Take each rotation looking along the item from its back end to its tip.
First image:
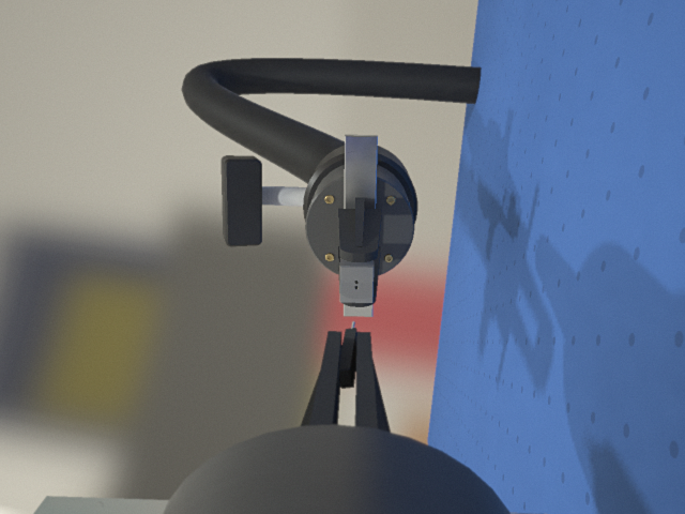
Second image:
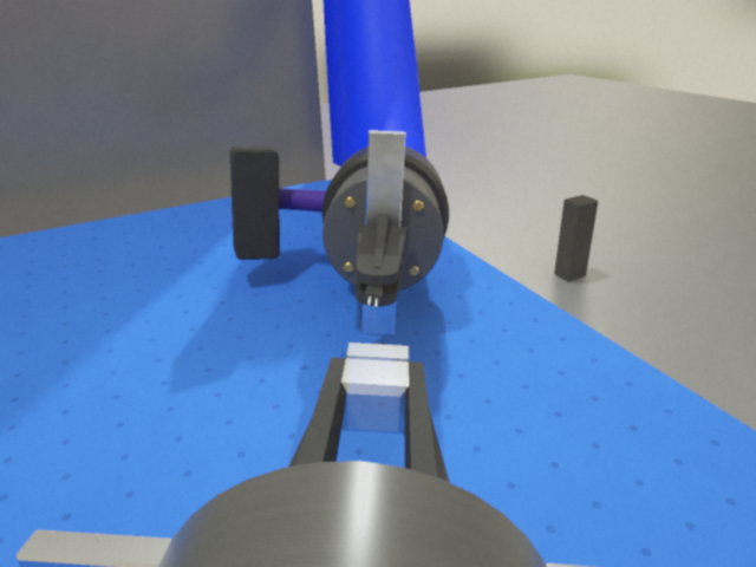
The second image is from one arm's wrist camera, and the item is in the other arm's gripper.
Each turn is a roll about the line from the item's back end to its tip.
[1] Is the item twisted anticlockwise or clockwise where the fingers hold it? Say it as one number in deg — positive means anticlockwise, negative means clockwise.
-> 12
